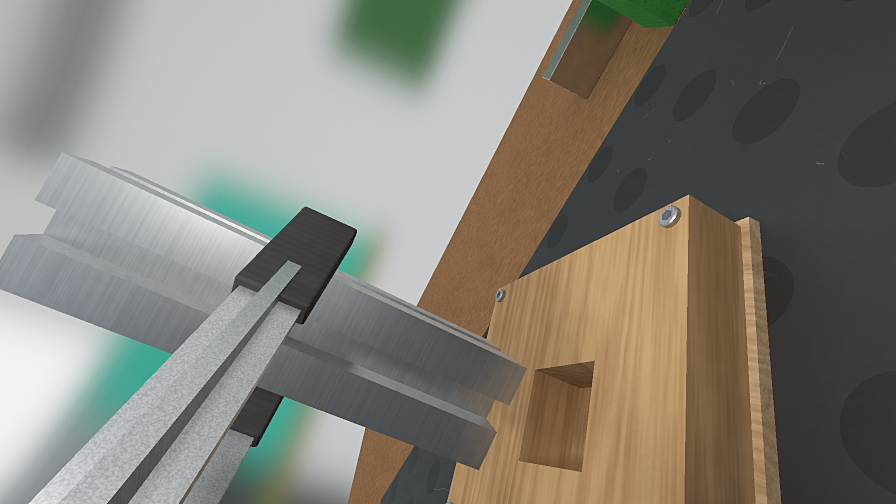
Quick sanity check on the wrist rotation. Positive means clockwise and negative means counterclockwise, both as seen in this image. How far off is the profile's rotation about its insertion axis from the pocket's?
24°
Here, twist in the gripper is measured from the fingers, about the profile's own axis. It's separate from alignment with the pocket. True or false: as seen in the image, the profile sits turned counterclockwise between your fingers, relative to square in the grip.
True
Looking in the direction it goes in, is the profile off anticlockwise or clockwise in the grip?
anticlockwise
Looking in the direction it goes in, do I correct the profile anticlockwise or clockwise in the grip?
clockwise
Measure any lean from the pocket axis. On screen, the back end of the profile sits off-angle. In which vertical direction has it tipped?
Up
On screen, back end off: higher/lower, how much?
Higher, 2°
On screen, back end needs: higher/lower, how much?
Lower, 2°
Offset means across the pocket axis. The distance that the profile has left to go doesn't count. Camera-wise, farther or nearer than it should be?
Farther
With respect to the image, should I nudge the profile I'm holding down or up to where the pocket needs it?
up
